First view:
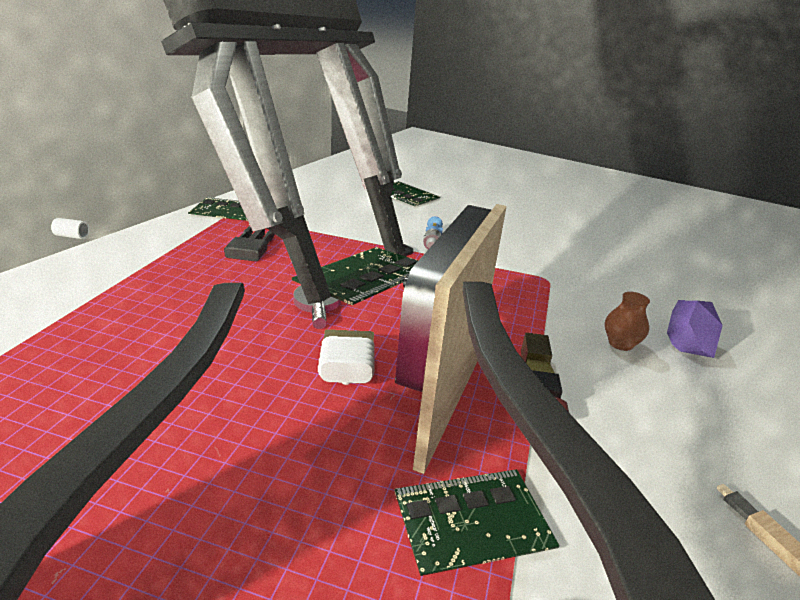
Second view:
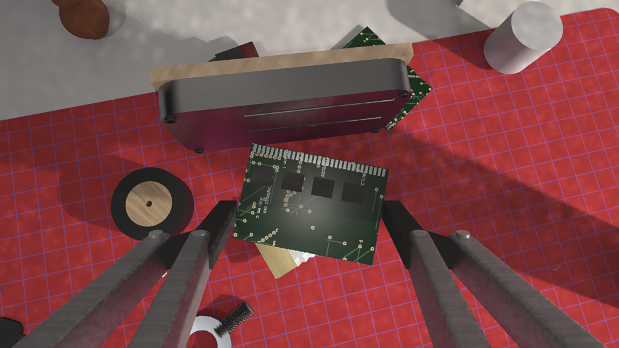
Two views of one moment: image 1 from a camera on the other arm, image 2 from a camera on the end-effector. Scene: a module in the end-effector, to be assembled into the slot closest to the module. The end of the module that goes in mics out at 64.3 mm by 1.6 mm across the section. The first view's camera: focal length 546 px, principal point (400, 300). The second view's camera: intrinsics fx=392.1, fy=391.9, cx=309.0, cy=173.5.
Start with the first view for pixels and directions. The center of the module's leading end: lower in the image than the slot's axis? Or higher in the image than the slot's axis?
Higher
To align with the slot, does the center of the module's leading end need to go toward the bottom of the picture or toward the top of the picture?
Down
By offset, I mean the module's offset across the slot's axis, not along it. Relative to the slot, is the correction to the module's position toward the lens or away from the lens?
Away from the lens
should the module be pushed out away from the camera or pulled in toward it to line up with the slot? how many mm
pushed out away from the camera, 3 mm
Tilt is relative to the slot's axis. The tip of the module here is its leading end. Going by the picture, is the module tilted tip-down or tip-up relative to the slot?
tip-down
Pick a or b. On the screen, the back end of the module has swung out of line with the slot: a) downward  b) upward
b
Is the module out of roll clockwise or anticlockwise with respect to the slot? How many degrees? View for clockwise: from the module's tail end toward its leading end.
Anticlockwise, 3 deg
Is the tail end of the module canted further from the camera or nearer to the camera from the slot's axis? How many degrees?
Further, 19 deg
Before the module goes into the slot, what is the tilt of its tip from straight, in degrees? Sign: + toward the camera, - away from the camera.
+19°
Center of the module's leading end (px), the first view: (397, 284)
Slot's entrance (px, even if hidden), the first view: (427, 306)
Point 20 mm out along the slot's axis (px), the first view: (391, 296)
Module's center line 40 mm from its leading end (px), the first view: (342, 264)
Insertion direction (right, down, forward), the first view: [0.92, 0.25, -0.29]
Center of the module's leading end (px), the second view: (320, 156)
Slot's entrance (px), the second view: (316, 124)
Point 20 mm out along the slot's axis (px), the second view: (322, 164)
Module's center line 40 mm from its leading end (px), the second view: (303, 242)
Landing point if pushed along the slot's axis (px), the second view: (315, 119)
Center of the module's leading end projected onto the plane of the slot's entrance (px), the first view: (429, 292)
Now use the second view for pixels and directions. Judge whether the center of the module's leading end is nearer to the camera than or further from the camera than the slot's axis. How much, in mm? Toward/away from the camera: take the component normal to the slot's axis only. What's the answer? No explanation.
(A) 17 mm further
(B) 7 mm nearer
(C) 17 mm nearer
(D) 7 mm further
B
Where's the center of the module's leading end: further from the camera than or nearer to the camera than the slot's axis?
Nearer
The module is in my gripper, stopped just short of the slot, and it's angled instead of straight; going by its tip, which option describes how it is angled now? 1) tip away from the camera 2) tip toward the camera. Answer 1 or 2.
2
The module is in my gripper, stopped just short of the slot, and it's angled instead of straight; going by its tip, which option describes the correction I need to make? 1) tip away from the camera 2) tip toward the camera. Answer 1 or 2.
1
